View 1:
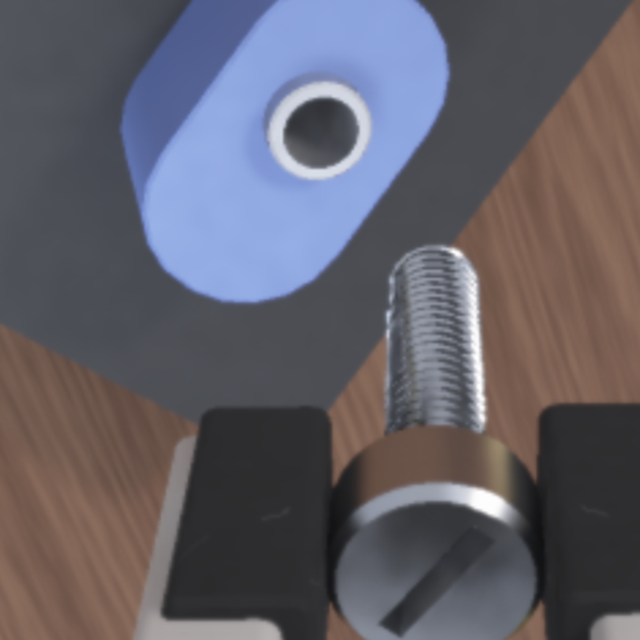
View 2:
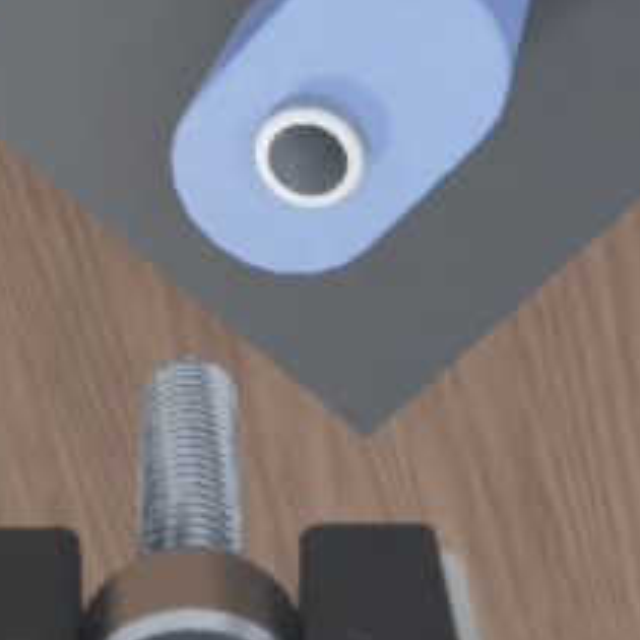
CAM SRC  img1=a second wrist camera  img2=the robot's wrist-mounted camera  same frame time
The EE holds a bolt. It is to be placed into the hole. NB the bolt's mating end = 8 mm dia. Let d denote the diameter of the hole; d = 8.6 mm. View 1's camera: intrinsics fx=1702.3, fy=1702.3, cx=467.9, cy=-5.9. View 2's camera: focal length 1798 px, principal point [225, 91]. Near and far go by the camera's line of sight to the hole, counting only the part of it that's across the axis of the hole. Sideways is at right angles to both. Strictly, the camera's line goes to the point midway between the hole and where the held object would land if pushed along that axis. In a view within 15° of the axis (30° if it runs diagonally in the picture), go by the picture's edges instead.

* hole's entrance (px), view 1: [321, 133]
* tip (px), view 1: [434, 281]
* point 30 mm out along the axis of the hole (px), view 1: [384, 248]
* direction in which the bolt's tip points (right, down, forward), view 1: [-0.02, -0.37, 0.93]
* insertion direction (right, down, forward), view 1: [-0.28, -0.29, 0.92]
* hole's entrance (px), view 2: [307, 160]
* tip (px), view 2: [189, 395]
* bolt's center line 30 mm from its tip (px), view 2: [190, 624]
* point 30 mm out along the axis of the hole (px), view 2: [241, 312]
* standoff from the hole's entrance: 4.10 cm
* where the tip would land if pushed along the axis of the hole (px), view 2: [288, 172]
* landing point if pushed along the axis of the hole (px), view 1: [338, 117]

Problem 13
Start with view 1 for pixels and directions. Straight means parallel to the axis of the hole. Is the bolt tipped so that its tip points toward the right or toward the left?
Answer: Its tip points toward the right.

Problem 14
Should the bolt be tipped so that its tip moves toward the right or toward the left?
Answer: Its tip should move toward the left.

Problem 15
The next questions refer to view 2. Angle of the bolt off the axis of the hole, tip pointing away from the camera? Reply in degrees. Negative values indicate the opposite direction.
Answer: 9

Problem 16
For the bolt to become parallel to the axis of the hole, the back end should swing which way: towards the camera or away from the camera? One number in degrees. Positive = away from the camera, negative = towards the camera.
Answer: 9
